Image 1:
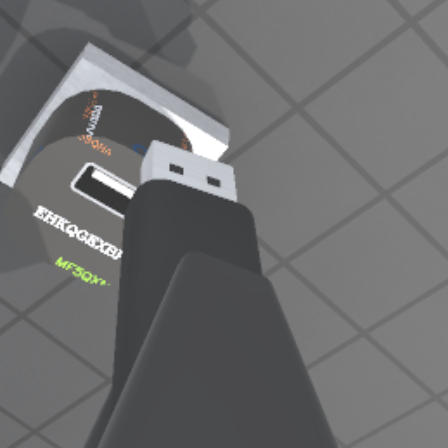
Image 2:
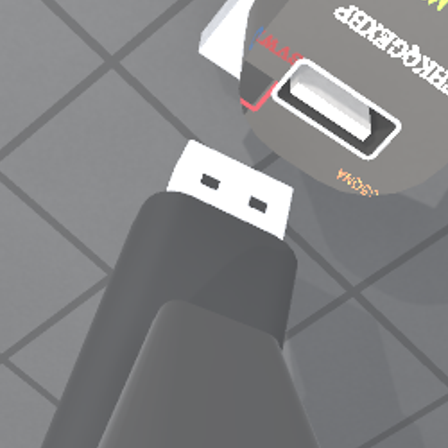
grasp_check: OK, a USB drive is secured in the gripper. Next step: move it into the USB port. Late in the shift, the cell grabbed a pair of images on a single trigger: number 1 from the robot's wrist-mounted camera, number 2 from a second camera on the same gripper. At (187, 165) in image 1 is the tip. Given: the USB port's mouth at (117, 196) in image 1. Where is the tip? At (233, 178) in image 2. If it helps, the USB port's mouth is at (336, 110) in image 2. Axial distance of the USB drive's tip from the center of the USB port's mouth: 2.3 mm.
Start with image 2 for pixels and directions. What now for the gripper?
Tilt the USB drive's rear end 6° right, pivoting on its tip. Twist it 11° clockwise, as seen from its rear end. Shift the USB drive 10 mm right and 7 mm towards the camera. Then guide it straight in.
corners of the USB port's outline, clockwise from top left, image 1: (89, 164), (162, 206), (144, 227), (72, 186)
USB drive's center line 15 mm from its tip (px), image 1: (190, 232)
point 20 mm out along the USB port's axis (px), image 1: (93, 292)
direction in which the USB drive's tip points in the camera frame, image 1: [-0.08, -0.46, 0.88]
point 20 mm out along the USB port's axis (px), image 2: (342, 221)
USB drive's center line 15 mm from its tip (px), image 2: (208, 266)
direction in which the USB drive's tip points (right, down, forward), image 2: [0.16, -0.47, 0.87]
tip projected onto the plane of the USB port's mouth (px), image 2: (235, 166)
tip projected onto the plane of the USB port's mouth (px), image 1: (188, 155)
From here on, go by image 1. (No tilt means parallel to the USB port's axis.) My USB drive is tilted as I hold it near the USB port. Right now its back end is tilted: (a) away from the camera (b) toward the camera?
b
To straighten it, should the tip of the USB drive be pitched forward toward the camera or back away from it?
The tip should be pitched forward toward the camera.
